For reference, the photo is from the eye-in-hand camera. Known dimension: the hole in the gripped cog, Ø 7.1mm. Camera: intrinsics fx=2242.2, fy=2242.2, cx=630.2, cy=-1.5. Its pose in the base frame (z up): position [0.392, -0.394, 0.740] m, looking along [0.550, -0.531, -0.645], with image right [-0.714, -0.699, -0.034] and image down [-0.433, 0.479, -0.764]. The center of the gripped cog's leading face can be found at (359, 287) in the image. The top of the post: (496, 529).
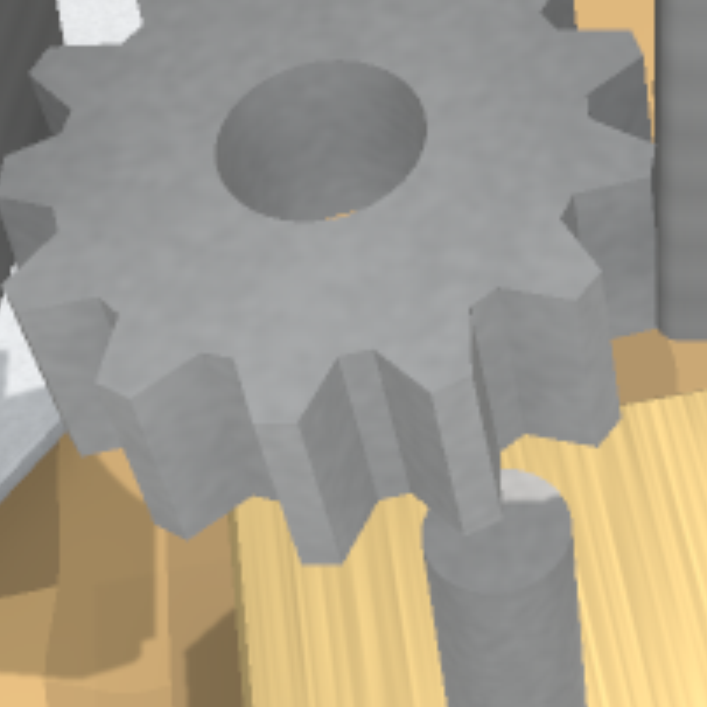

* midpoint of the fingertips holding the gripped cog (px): (346, 209)
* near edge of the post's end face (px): (506, 591)
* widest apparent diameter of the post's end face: 151 px
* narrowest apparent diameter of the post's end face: 123 px
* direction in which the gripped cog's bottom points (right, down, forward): [0.07, 0.70, 0.71]
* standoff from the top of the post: 13.8 mm
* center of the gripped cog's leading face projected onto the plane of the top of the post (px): (398, 524)

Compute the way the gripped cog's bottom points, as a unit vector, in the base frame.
[0.04, -0.09, -0.99]

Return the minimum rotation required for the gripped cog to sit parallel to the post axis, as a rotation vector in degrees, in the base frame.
[5, 2, 0]

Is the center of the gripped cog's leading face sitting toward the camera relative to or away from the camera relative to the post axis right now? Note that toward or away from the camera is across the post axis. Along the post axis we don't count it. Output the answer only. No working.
away

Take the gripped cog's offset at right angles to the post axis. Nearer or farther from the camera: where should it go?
nearer

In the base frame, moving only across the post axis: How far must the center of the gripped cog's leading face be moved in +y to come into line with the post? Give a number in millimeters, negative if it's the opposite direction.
-2.5

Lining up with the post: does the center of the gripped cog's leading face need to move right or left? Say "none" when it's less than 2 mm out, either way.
right

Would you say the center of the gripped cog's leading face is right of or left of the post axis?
left

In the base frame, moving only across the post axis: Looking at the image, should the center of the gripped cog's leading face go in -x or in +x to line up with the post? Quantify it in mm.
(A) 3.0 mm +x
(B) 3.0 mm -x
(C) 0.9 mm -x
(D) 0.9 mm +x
B

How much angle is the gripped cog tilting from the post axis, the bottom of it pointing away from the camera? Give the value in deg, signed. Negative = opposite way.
5

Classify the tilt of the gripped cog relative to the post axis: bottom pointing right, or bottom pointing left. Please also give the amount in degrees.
3 degrees right

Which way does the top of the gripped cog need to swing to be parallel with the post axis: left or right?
right

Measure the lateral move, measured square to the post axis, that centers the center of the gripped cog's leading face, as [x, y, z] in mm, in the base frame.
[-3.0, -2.5, 0.0]
